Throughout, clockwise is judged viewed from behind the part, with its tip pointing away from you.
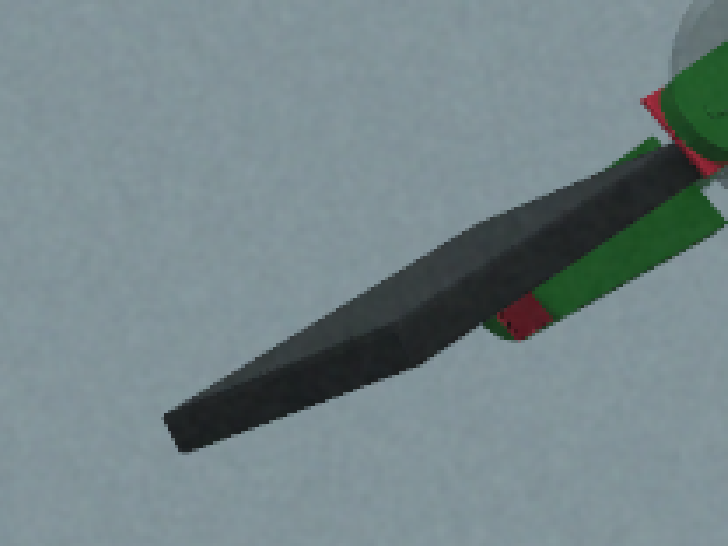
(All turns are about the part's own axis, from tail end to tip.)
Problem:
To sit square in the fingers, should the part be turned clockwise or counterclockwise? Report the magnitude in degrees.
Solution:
Clockwise, 17°
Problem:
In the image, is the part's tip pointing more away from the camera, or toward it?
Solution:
Toward
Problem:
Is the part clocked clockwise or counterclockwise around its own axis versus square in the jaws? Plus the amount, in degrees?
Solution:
Counterclockwise, 17°
